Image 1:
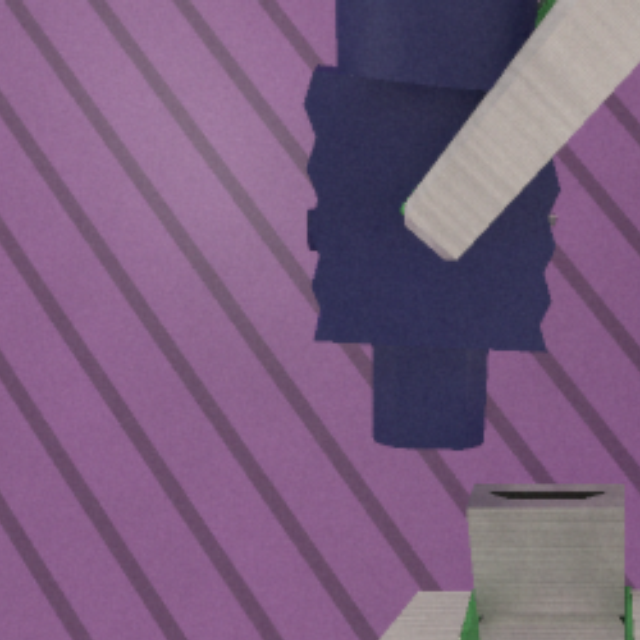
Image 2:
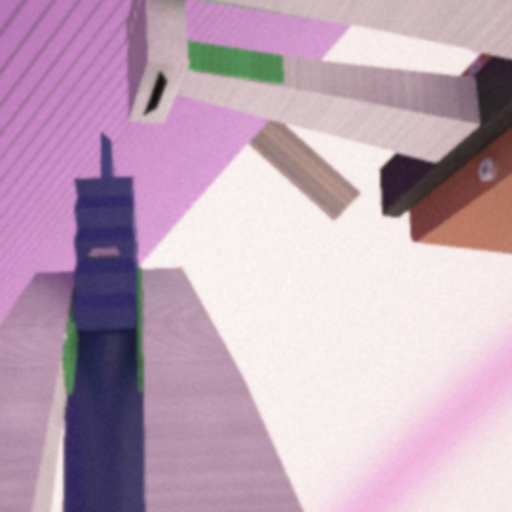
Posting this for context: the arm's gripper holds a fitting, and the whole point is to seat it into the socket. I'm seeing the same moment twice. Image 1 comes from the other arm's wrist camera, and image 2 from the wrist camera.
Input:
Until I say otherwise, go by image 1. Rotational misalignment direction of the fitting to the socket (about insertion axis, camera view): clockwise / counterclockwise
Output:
counterclockwise

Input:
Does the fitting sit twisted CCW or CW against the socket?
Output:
It sits twisted 12° CCW.

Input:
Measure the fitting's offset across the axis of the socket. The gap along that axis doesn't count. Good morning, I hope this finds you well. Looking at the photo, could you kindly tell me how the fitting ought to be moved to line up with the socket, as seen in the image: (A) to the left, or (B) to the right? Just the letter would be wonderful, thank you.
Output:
B

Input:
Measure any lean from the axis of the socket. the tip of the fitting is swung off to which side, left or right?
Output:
left

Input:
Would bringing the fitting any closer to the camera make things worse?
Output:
No

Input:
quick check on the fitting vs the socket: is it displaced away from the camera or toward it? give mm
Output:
away from the camera, 9.1 mm

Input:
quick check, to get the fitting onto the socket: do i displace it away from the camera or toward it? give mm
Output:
toward the camera, 9.1 mm
